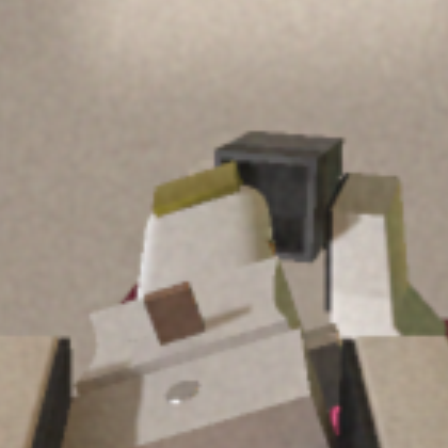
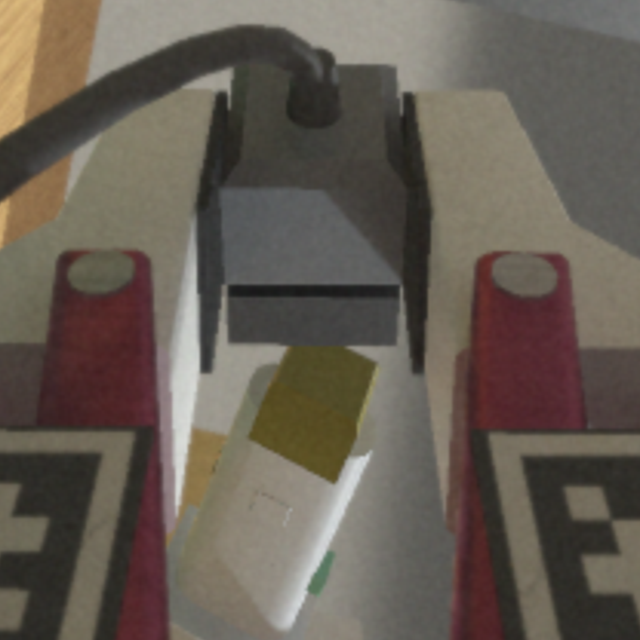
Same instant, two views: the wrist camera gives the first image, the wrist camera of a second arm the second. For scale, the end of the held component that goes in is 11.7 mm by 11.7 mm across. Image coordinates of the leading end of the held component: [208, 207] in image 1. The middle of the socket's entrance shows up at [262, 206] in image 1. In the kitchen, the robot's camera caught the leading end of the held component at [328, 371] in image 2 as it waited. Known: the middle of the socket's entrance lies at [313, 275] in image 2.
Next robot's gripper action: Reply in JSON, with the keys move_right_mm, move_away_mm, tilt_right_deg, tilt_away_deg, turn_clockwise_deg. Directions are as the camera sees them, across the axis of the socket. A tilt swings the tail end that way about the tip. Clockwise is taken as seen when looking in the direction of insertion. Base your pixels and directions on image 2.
{"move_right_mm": -2.0, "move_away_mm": -4.5, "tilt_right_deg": 18, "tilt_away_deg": 11, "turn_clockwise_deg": 19}
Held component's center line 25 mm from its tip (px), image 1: [207, 288]
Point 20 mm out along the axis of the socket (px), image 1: [226, 234]
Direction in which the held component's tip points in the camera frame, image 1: [-0.03, -0.29, 0.96]
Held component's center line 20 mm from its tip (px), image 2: [279, 487]
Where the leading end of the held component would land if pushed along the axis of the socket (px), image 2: [331, 241]
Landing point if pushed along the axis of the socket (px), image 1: [251, 177]
